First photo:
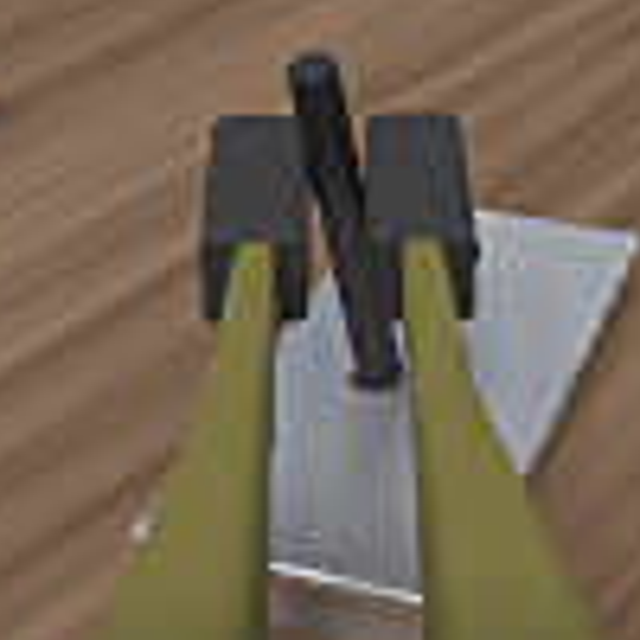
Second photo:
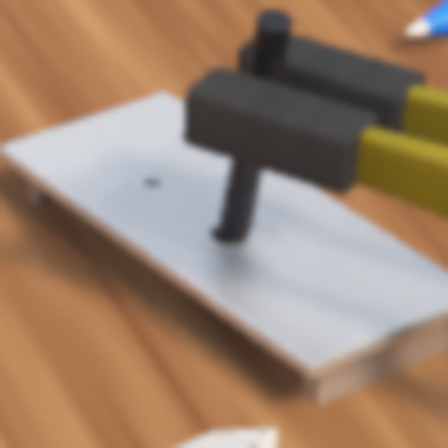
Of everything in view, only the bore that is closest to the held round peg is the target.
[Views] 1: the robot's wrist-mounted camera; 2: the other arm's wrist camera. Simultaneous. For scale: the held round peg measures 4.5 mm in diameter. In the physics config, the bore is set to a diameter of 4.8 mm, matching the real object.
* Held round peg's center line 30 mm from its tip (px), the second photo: (267, 57)

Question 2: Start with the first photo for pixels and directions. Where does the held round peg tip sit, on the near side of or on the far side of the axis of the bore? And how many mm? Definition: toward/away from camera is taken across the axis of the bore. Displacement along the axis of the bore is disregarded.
Near side, 0.4 mm
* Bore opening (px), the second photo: (229, 234)
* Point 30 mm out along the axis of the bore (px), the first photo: (371, 94)

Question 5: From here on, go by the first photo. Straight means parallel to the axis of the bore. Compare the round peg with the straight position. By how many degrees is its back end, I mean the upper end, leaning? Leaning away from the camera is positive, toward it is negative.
-9.9°
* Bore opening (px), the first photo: (374, 376)
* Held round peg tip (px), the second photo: (234, 228)
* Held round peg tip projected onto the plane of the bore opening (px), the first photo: (380, 378)
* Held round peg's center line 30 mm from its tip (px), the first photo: (324, 123)
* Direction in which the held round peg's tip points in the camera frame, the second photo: [-0.11, 0.68, 0.72]
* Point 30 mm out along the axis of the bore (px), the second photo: (245, 32)
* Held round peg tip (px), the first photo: (380, 372)

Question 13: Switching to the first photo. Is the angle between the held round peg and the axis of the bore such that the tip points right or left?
Right

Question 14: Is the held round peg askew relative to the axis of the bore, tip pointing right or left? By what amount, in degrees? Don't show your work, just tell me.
Right, 9.0 degrees
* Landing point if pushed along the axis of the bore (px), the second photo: (234, 233)
